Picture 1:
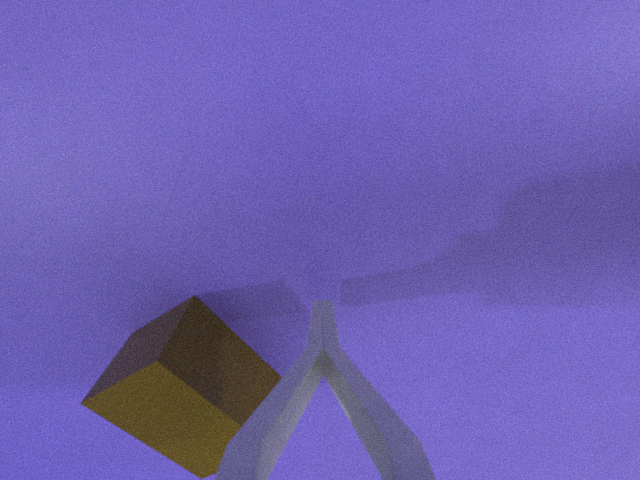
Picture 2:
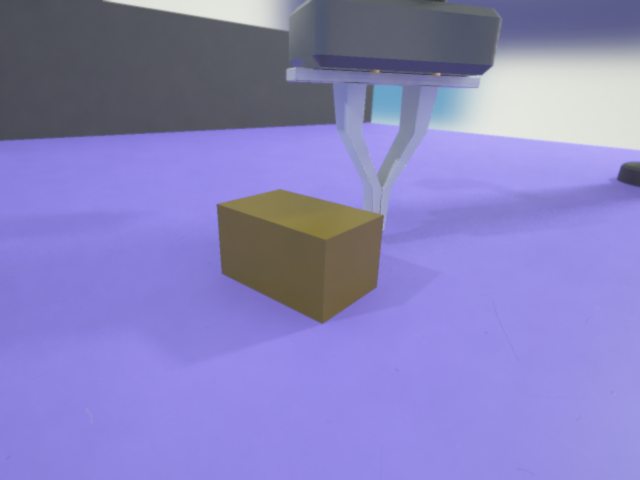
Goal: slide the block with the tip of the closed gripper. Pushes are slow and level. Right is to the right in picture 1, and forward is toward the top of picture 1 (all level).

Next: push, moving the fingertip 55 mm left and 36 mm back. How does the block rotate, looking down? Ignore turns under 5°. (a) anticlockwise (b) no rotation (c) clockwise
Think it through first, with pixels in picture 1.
The push goes from (322, 313) to (209, 370).
In picture 1, it goes mostly left.
The center of mass is at (198, 388). Projected to the push's height, it's at (203, 374).
The push's line passes through the center of mass.
Pushing left, through the center of mass, slides it with almost no turn.
Answer: b

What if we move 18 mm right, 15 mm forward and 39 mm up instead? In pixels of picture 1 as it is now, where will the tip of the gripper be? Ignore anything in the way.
(382, 362)

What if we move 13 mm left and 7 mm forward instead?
(293, 300)

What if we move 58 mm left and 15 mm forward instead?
(181, 285)
